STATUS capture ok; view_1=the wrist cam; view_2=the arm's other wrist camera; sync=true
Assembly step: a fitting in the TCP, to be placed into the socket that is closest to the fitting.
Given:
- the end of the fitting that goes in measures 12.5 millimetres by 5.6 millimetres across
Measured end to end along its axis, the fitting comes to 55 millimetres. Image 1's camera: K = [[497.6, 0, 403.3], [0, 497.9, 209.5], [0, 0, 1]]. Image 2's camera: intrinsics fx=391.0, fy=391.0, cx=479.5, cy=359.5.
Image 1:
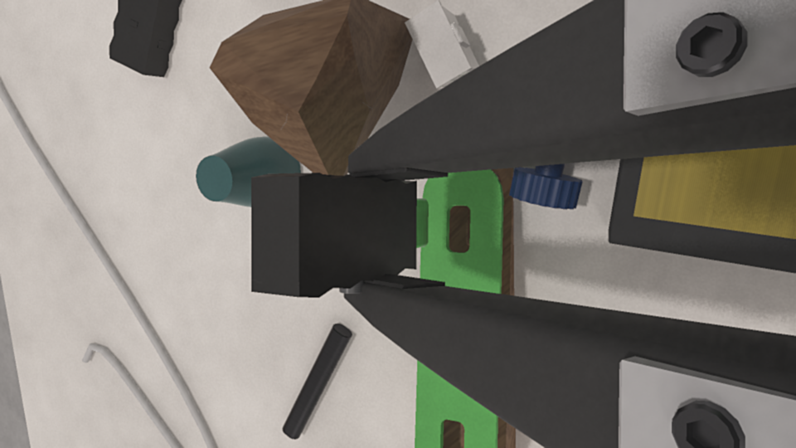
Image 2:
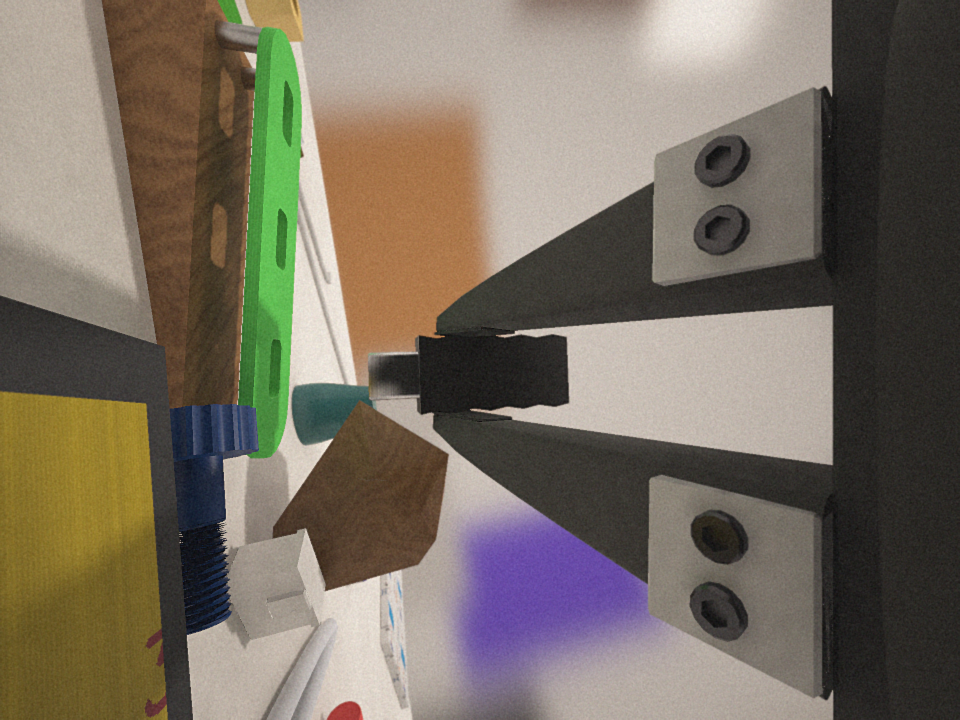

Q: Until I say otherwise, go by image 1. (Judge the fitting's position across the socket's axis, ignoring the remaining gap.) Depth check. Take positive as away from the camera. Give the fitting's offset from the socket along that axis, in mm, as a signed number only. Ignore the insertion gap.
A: +4
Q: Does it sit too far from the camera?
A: Yes.
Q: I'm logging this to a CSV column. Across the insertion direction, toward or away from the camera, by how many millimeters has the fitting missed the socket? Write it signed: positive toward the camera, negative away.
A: -4
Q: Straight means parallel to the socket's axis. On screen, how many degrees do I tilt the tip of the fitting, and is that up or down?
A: 3.7°, down
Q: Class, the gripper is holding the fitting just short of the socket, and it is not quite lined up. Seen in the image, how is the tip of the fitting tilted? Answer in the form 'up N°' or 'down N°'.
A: up 3.7°
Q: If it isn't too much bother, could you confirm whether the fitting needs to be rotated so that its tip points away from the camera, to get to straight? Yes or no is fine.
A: Yes
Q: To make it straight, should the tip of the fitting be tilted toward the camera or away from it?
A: The tip should be tilted 4.6° away from the camera.
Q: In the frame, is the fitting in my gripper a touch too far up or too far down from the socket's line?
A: up
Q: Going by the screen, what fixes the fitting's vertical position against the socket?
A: Bring it lower
